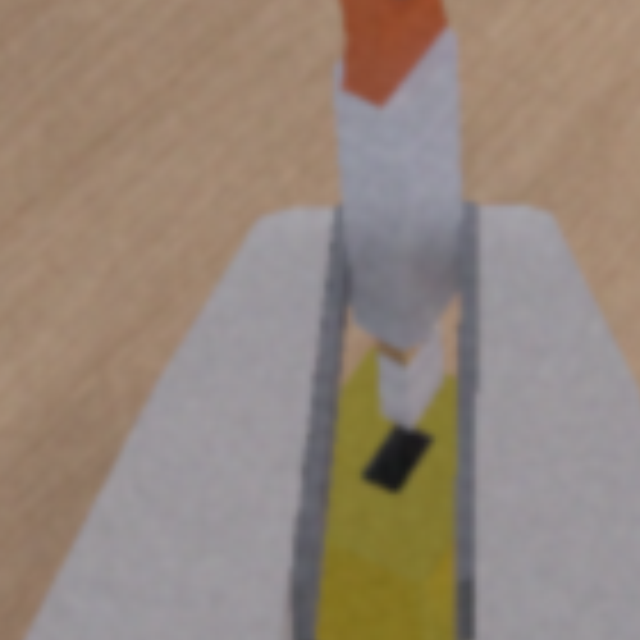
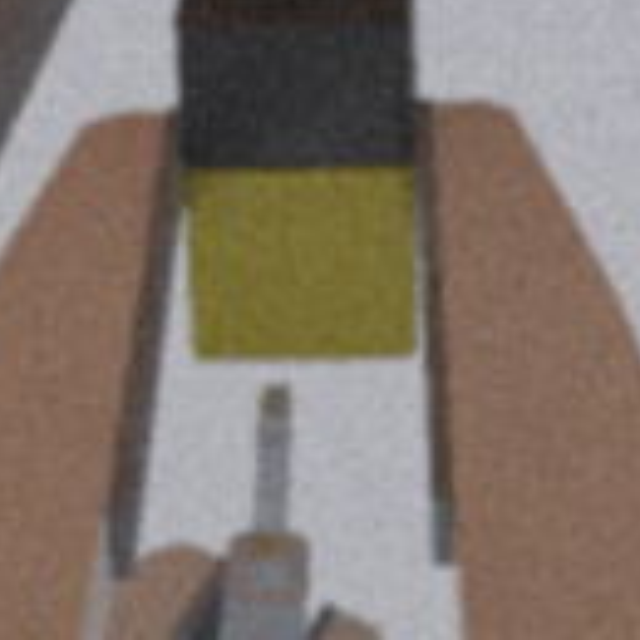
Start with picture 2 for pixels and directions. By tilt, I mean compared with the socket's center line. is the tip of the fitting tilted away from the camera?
yes
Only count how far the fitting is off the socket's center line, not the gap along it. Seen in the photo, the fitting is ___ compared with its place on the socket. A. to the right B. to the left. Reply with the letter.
B
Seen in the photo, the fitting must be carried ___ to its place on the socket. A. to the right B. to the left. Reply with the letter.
A
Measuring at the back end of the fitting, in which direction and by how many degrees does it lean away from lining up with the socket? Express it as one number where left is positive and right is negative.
+5°
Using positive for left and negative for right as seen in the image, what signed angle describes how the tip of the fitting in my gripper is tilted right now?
-5°
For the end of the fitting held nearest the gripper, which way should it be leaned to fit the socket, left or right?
right
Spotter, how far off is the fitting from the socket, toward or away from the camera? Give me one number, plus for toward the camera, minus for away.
+0.9 mm
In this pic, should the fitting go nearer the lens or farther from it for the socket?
Farther
